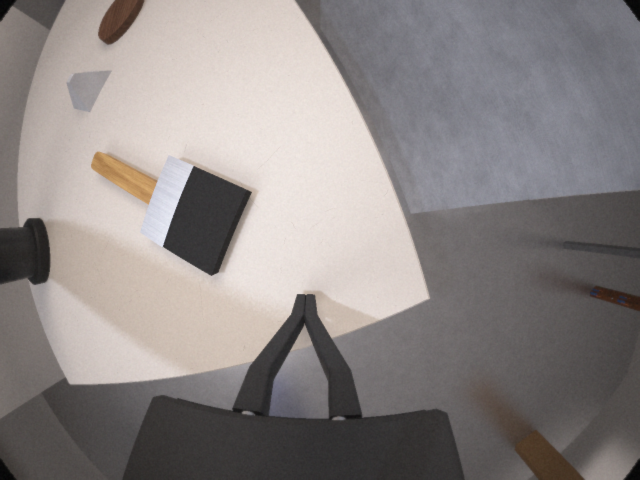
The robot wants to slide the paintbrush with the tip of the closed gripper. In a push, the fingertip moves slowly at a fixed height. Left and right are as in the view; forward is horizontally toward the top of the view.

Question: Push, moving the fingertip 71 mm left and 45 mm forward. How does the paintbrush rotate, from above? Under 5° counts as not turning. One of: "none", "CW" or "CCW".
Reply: none

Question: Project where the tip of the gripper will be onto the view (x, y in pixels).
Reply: (205, 233)

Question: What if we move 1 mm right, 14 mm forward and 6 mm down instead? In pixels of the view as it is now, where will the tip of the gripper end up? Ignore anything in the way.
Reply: (307, 278)

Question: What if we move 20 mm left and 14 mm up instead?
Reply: (273, 306)

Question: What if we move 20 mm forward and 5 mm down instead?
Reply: (306, 270)
